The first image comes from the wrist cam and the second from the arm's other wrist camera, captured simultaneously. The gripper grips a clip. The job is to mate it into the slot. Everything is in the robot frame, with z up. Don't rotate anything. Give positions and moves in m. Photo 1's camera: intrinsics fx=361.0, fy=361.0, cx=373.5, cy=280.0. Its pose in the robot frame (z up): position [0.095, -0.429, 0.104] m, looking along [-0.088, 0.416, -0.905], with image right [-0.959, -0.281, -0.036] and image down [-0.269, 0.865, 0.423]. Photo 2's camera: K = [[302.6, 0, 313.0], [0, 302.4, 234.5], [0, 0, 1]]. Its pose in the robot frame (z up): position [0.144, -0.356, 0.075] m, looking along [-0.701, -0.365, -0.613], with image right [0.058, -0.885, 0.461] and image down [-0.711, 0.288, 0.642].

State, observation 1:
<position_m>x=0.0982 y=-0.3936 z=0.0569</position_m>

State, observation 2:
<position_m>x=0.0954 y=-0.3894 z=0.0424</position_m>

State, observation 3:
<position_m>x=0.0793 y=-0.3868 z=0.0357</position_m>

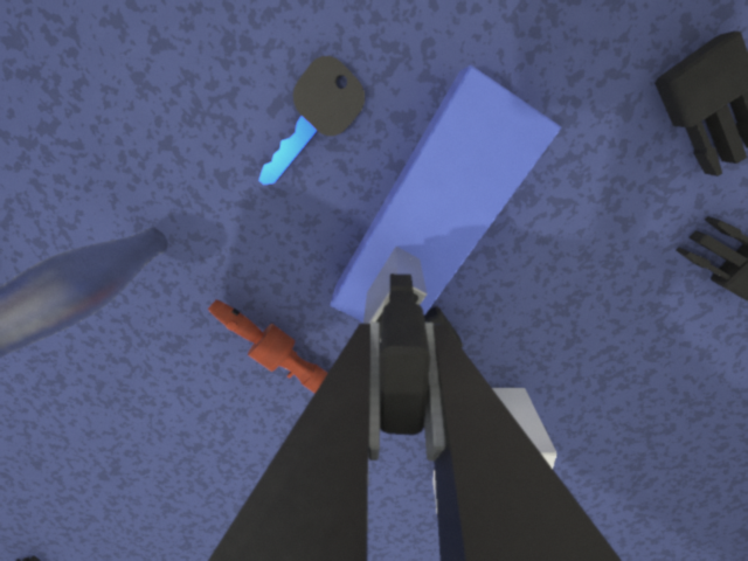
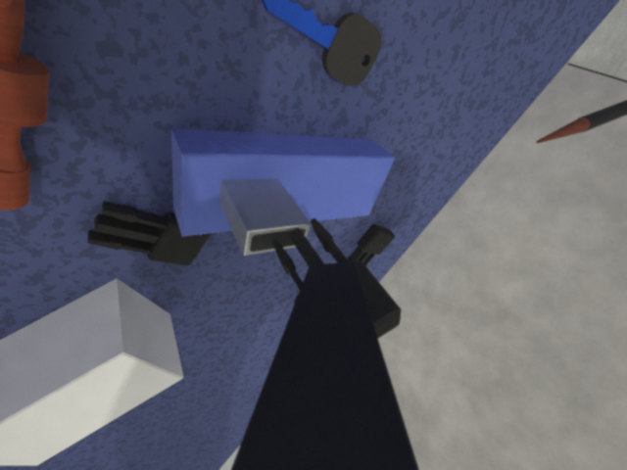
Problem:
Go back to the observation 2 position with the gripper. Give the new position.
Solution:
x=0.0954 y=-0.3894 z=0.0424
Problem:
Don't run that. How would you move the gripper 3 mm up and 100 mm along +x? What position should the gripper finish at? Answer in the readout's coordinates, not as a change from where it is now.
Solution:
x=0.1793 y=-0.3868 z=0.0387
